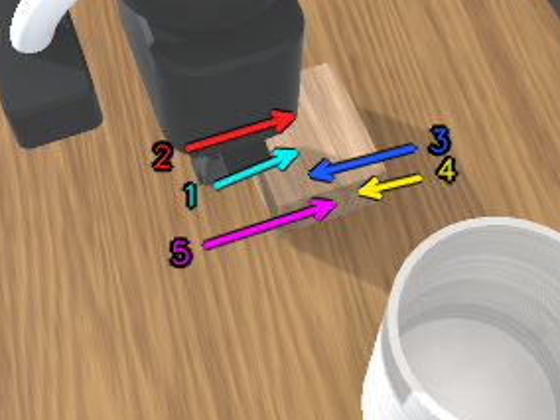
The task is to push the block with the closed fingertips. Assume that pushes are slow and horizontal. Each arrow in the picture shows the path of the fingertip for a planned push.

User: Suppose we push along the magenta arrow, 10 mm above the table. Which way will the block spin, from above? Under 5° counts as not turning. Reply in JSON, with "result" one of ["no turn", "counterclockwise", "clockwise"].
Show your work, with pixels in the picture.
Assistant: The push goes from [206, 245] to [330, 204].
In the picture, it goes mostly right.
The center of mass is at [305, 147]. Projected to the push's height, it's at [304, 152].
The push's line passes below the center of mass.
Pushing right, below the center of mass, turns it counterclockwise.
Answer: {"result": "counterclockwise"}
